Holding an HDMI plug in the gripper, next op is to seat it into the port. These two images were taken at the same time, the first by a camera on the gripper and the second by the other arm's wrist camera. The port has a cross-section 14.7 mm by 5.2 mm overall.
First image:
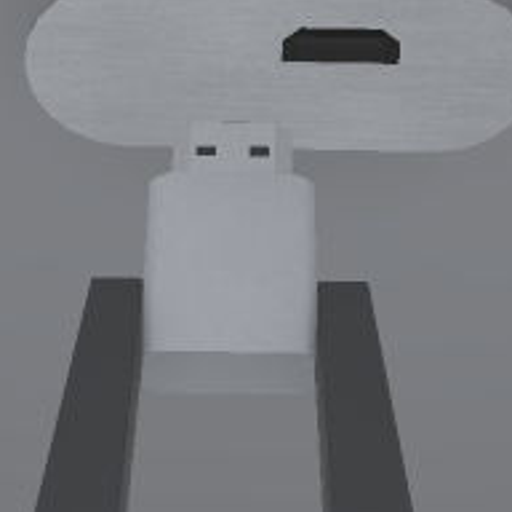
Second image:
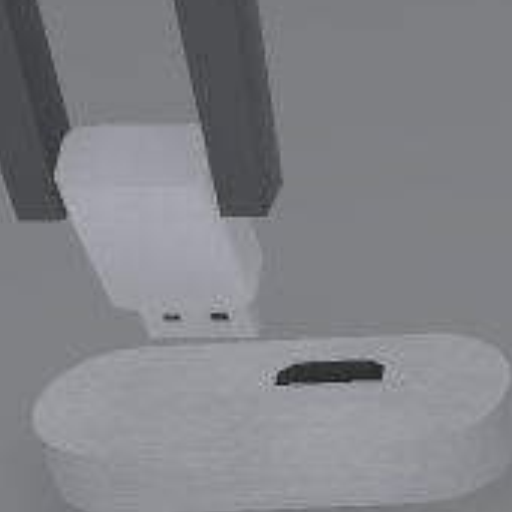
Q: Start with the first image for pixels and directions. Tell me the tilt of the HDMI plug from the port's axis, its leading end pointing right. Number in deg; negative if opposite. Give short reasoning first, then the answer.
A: Leading end at (232,132)
30 mm back along its center line: (228,363)
If it were straight, that would be at (222,313)
The difference has a component of 4.8 px right
At about 9.61 px/mm, that's 4.8 / 9.61 = 0.5 mm
Its back end leans asin(0.5 / 30) = 1° that way, so its leading end points left
So: -1
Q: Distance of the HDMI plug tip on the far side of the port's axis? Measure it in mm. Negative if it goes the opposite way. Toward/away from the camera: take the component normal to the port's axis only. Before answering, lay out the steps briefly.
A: The first image: leading end at (232,132), port at (341,45)
The second image: leading end at (207,325), port at (330,371)
Let g be the gap along the axis, d the offset away from the first image's camera, and s the offset to the right in the first image
s ≈ -13.1 mm
In the first image it looks 9.7 mm out along the axis: 0.56 g + 0.82 d + 0.06 s = 9.7
In the second image it looks 9.3 mm out along the axis: 0.83 g - 0.53 d - 0.15 s = 9.3
Solving: g = 11.8 mm, d = 4.7 mm
So: +4.7
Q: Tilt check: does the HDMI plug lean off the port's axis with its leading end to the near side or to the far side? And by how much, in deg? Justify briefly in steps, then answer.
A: Leading end at (232,132)
30 mm back along its center line: (228,363)
If it were straight, that would be at (222,313)
The difference has a component of 58.6 px to the far side
At about 6.82 px/mm, that's 58.6 / 6.82 = 8.6 mm
Its back end leans asin(8.6 / 30) = 17° that way, so its leading end points to the near side
So: 17 deg to the near side
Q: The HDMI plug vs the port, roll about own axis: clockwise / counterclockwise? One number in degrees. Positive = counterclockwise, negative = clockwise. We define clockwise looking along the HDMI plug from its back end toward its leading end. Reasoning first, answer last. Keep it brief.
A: Across its leading end, its midline runs from (174,131) to (291,133)
Matched to the port, that would run from (174,131) to (291,132)
So it's rolled about 1° clockwise
So: -1
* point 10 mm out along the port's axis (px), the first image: (343,93)
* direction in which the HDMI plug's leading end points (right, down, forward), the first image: [-0.01, -0.79, 0.61]
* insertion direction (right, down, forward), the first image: [0.00, -0.58, 0.81]
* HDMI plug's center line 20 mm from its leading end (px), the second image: (162,220)
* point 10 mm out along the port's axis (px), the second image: (315,310)
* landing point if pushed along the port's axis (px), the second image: (229,397)
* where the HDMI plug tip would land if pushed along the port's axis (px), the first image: (236,75)
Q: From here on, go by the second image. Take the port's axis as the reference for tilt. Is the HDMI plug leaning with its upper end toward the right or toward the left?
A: Its upper end is leaning toward the left.
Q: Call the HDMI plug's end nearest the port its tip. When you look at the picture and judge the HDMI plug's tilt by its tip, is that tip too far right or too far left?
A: The tip is too far right.
